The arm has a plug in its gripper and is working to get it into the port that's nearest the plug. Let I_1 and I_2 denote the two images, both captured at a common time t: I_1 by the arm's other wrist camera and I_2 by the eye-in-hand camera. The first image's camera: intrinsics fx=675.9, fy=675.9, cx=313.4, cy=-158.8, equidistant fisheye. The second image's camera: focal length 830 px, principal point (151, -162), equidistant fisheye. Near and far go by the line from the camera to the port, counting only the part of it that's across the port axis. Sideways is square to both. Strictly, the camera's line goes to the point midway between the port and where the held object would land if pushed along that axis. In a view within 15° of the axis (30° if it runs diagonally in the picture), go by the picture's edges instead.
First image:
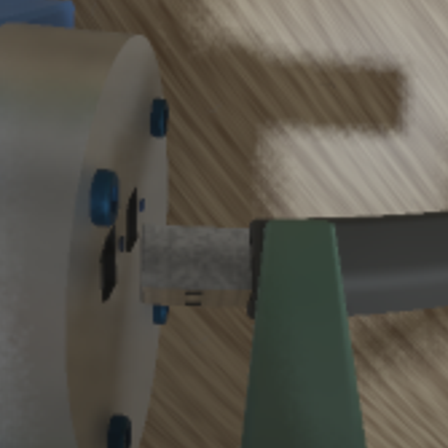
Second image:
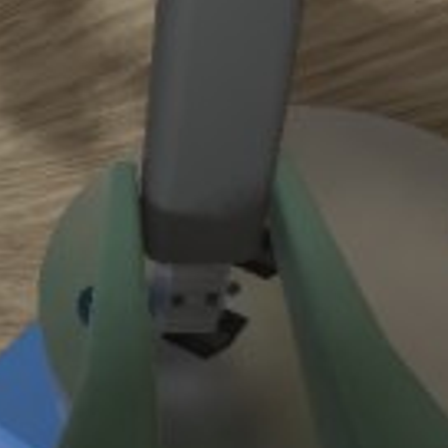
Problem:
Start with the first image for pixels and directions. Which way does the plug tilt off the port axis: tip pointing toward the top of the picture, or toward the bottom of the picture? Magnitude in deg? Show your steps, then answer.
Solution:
Tip at (141, 266)
30 mm back along its center line: (402, 264)
If it were straight, that would be at (412, 275)
The difference has a component of 11.9 px toward the top of the picture
At about 8.18 px/mm, that's 11.9 / 8.18 = 1.5 mm
Its tail end leans asin(1.5 / 30) = 3° that way, so its tip points toward the bottom of the picture
Final answer: down, 3°

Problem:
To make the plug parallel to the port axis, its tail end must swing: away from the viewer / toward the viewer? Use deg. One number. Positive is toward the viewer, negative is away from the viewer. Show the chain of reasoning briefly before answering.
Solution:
If it were straight, the plug would be seen about 80° from end-on
It's seen about 88° from end-on
Its tail end leans 88 - 80 = 8° away from the viewer, so its tip points toward the viewer
Final answer: +8

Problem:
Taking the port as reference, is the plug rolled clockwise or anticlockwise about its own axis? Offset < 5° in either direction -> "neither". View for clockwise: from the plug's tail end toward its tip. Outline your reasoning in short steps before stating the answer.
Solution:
Across its tip, its midline runs from (140, 295) to (142, 238)
Matched to the port, that would run from (140, 281) to (142, 252)
So it's rolled about 39° anticlockwise
Final answer: anticlockwise

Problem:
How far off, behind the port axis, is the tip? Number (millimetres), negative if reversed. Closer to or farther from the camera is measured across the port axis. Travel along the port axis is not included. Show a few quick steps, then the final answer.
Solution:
The first image: tip at (141, 266), port at (108, 266)
The second image: tip at (185, 309), port at (201, 326)
Let g be the gap along the axis, d the offset away from the first image's camera, and s the offset downward in the first image
s ≈ -0.5 mm
In the first image it looks 3.7 mm out along the axis: 0.98 g + 0.21 d = 3.7
In the second image it looks -1.8 mm across the axis (right is positive): 0.87 d + 0.5 s = -1.8
Solving: g = 4.2 mm, d = -1.8 mm
Final answer: -1.8
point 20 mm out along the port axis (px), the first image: (285, 280)
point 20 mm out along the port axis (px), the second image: (203, 214)
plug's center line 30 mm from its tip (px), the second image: (216, 89)
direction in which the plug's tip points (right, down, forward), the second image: [-0.07, 0.96, 0.27]
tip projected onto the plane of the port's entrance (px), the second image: (185, 329)
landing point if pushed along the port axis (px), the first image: (105, 262)
